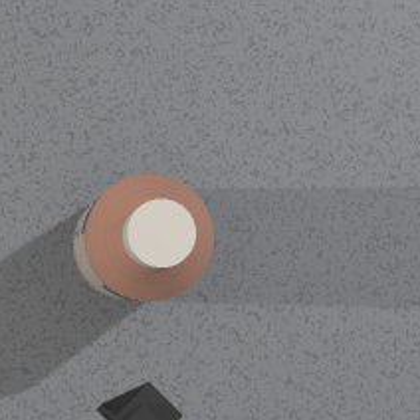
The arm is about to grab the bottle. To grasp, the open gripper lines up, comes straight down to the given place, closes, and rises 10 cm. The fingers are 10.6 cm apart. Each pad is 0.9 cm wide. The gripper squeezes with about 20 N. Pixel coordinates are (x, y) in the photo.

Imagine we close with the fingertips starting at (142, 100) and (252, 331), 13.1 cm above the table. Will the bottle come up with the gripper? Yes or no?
No
